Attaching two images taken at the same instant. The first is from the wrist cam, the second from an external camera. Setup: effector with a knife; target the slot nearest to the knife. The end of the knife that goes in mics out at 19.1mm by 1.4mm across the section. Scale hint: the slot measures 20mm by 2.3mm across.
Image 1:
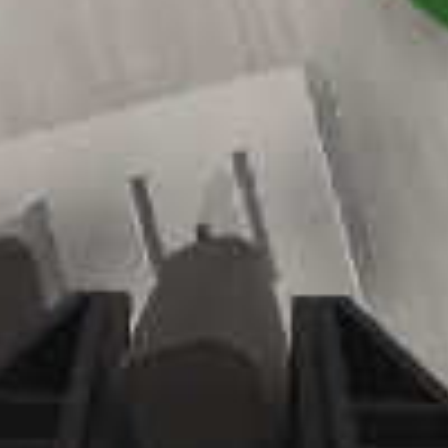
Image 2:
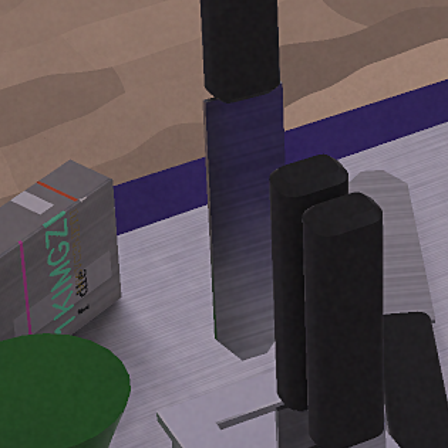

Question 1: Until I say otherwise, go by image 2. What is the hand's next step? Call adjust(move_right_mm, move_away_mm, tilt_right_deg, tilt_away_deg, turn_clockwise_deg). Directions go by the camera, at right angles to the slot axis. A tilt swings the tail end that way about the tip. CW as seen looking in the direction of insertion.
adjust(0.2, 0.1, 0, -6, 0)
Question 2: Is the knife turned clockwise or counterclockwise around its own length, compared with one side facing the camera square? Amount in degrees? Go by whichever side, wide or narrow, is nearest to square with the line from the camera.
24 deg counterclockwise
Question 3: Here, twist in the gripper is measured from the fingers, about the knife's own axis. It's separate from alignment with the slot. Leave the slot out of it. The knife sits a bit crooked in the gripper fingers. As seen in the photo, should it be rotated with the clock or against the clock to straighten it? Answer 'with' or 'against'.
with
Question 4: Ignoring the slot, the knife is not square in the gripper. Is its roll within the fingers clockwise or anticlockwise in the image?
Anticlockwise
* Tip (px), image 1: x=239, y=230
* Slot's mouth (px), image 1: x=254, y=219
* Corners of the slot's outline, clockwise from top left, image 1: x=229, y=154, x=244, y=150, x=279, y=283, x=263, y=287
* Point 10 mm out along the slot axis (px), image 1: x=246, y=226
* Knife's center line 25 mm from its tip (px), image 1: x=235, y=254
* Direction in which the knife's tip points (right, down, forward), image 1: [0.02, 0.02, 1.00]
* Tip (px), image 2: x=254, y=356
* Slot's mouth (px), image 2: x=257, y=412
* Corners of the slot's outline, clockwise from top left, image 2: x=217, y=422, x=292, y=396, x=296, y=401, x=221, y=428
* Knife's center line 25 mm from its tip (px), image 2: x=250, y=267
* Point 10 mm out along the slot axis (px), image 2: x=255, y=380
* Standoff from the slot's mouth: 1.77 cm
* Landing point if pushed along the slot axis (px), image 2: x=256, y=412
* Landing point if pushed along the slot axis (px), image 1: x=253, y=217
